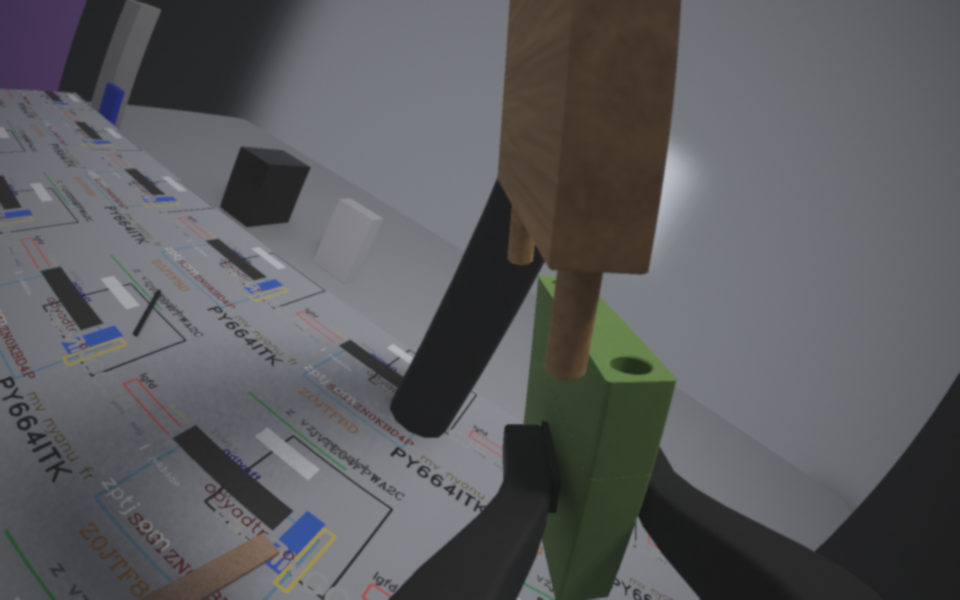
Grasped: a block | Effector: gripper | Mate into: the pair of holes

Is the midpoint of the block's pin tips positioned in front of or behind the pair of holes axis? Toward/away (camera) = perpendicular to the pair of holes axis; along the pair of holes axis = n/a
In front
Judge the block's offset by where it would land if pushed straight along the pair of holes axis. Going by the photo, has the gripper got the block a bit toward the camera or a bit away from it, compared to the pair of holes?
A bit toward the camera, 9.0 mm.
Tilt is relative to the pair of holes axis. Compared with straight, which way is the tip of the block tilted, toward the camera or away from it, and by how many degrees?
Away from the camera, 4.9°
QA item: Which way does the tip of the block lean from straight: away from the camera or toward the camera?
The tip leans 4.9° away from the camera.
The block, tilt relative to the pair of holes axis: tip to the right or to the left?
Left
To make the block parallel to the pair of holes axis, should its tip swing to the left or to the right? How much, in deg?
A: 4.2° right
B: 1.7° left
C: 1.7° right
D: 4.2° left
C
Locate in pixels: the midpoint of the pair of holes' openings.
(590, 314)
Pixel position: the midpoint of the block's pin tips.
(536, 303)
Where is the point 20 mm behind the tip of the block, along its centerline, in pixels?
(550, 179)
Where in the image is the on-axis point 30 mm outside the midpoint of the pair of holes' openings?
(608, 144)
